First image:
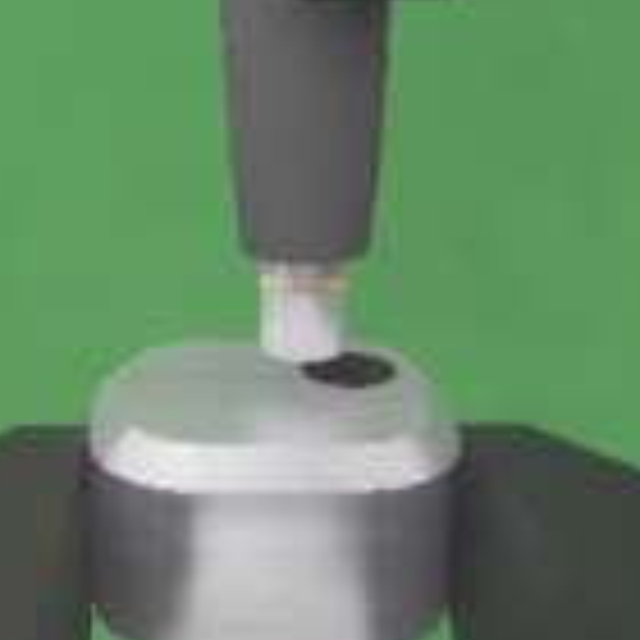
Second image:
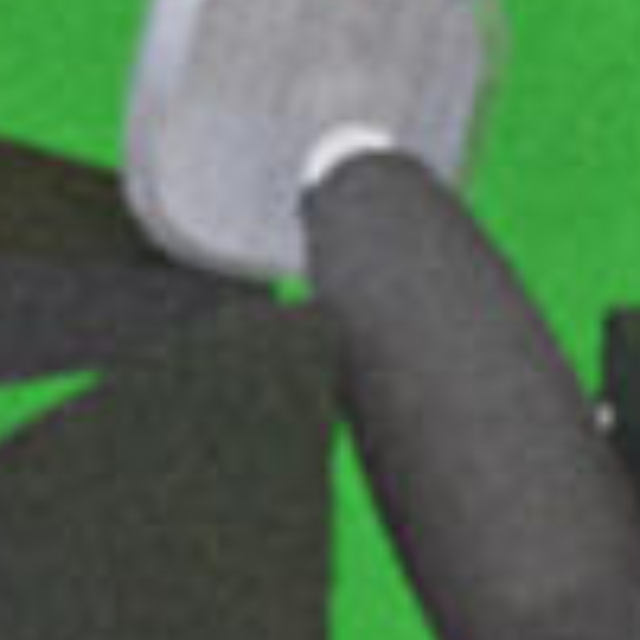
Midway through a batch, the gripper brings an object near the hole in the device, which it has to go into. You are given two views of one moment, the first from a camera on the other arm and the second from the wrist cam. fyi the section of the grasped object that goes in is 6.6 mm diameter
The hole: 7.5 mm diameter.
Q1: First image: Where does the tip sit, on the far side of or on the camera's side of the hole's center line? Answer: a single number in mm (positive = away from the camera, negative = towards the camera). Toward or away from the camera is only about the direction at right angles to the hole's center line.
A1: -1.3
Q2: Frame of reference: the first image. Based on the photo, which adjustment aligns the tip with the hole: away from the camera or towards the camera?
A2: Away
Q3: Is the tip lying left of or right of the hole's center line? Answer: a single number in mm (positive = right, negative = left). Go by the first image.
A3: -3.5
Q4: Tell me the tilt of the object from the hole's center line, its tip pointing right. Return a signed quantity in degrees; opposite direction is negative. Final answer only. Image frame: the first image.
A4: 1
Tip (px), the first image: (304, 347)
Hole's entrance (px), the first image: (349, 369)
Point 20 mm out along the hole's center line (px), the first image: (358, 116)
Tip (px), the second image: (355, 170)
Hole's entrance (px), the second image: (351, 208)
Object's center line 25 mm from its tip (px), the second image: (428, 332)
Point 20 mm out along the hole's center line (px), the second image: (386, 337)
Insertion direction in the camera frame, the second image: [-0.09, -0.33, 0.94]
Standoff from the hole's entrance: 2.2 mm
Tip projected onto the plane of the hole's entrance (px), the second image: (351, 159)
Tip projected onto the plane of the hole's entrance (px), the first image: (303, 373)
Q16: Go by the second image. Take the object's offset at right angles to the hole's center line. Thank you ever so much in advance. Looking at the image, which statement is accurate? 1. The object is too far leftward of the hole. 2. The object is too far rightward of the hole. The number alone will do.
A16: 2
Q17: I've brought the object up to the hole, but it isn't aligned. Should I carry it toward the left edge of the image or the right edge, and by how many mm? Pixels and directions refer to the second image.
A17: The left edge, 0.9 mm
